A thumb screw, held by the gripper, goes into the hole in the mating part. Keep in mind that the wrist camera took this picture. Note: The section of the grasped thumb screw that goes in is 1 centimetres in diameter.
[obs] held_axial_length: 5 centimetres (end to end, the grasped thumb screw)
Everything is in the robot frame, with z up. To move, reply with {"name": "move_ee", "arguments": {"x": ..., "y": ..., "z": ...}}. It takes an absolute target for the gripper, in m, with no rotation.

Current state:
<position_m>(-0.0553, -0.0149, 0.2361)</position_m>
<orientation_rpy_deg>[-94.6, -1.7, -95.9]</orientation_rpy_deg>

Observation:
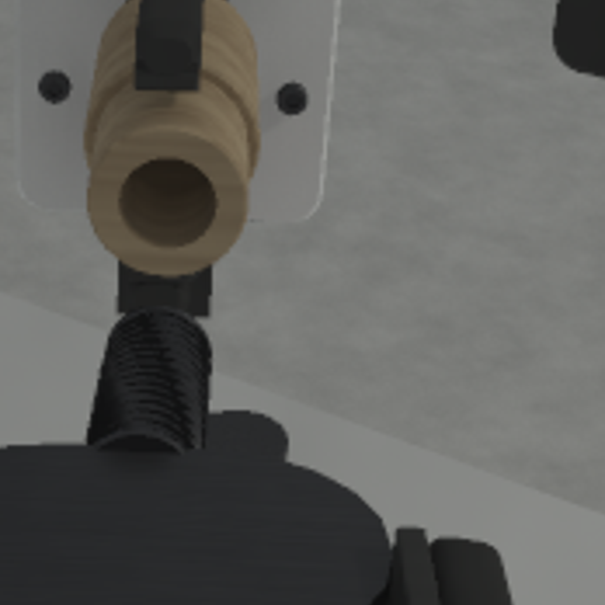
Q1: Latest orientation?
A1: [-94.6, -1.7, -95.9]
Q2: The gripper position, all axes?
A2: (-0.0553, -0.0149, 0.2361)
